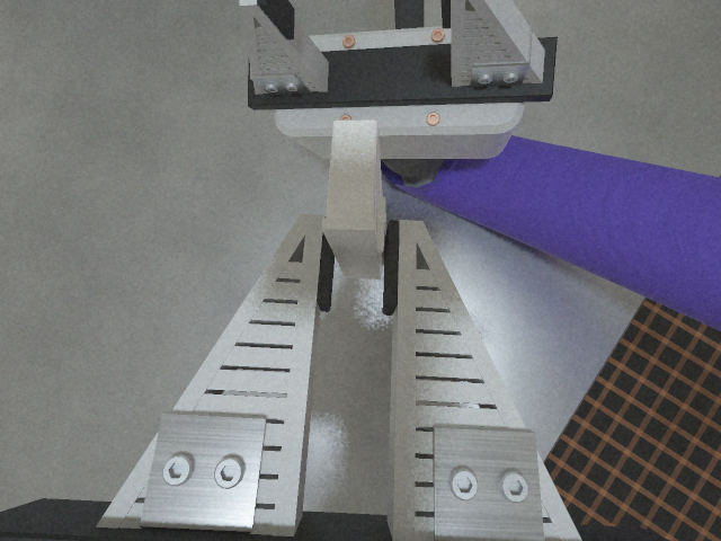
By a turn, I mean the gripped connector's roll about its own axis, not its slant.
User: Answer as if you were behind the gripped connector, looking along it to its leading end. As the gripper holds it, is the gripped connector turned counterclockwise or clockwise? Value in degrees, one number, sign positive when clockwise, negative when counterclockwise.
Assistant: -6
